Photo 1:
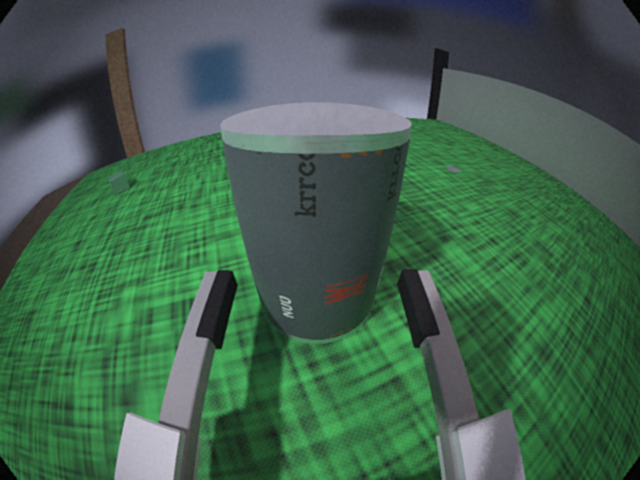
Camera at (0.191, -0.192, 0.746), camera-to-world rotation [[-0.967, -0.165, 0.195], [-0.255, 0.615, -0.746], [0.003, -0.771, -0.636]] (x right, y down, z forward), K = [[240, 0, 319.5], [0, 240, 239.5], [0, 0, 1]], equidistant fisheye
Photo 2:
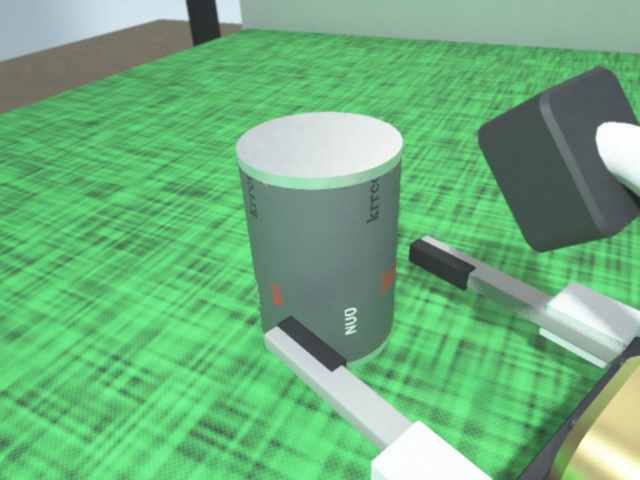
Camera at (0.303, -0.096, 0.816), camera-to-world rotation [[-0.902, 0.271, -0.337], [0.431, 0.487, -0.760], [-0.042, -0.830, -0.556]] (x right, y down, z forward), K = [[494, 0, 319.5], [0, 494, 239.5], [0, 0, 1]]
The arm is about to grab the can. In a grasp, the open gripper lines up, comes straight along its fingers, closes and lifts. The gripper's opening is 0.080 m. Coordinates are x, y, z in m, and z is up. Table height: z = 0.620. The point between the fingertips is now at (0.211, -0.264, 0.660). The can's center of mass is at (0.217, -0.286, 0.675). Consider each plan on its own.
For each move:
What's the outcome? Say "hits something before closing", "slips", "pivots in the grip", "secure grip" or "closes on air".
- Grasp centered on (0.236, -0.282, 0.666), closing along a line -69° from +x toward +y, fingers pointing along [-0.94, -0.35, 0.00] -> slips
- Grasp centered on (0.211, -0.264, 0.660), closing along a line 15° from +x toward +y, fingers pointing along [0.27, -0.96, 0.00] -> slips
